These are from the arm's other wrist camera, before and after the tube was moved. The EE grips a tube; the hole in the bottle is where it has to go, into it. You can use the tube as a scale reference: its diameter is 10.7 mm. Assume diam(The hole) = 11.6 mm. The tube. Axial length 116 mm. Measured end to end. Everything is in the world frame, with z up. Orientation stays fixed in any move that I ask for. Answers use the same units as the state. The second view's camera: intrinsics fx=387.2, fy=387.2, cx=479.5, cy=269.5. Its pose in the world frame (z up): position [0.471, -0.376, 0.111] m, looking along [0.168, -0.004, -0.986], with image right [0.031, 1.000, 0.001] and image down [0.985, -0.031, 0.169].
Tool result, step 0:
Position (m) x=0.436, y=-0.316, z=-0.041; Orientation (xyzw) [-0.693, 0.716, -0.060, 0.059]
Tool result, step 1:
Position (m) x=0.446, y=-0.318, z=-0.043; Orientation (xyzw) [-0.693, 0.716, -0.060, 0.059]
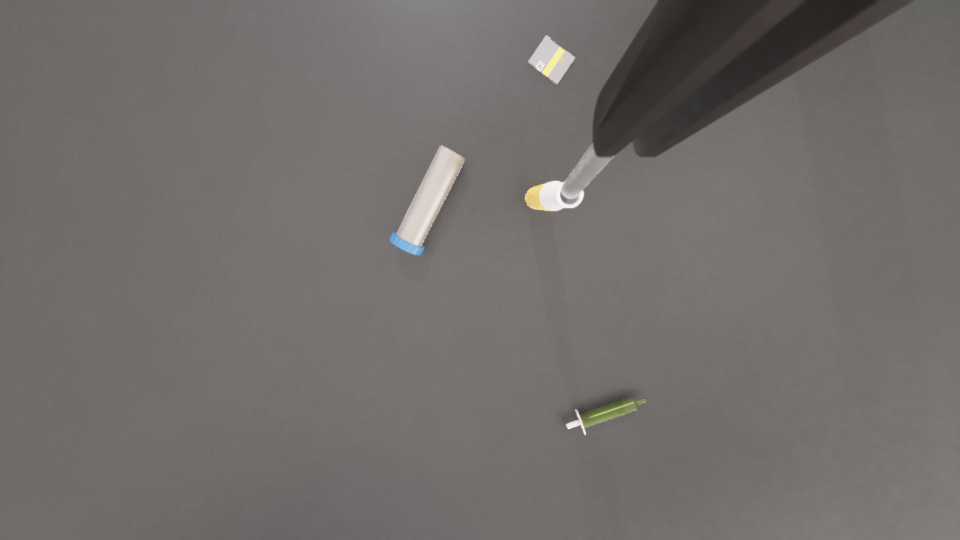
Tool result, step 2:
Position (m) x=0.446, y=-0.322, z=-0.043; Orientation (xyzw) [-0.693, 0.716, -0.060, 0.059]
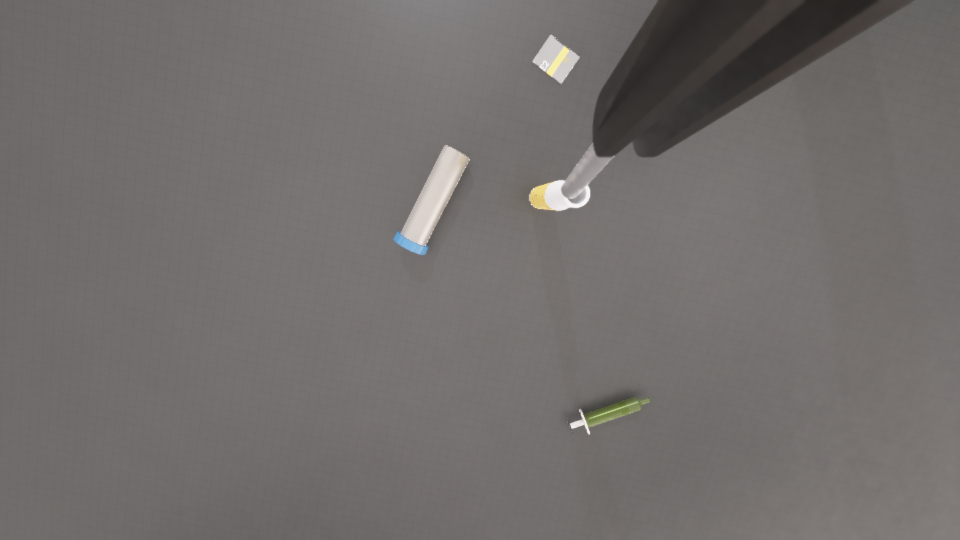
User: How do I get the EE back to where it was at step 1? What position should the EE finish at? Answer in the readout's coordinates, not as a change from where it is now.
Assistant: x=0.446, y=-0.318, z=-0.043

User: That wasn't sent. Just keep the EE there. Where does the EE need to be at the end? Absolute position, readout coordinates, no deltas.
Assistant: x=0.446, y=-0.322, z=-0.043

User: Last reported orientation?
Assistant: [-0.693, 0.716, -0.060, 0.059]
